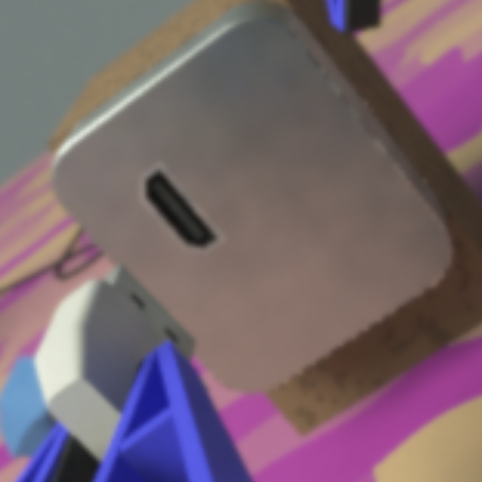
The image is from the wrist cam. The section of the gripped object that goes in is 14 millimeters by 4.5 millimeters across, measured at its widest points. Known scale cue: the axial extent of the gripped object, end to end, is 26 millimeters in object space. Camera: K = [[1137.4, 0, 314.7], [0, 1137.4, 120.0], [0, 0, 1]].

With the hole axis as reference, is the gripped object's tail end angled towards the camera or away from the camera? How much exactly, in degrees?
Away, 0.1°

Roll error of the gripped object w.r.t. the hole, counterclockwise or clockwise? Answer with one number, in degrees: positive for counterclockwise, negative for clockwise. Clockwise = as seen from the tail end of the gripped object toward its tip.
+2.6
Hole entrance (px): (177, 212)
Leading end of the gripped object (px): (146, 311)
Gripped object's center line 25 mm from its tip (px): (110, 427)
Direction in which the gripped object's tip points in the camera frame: [0.01, -0.33, 0.94]
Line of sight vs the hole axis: 24.7°
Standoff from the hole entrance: 31.2 mm
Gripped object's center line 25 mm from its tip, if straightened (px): (110, 426)
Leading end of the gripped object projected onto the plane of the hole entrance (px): (177, 212)
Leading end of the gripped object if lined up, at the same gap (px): (146, 311)
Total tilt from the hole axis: 0.2°
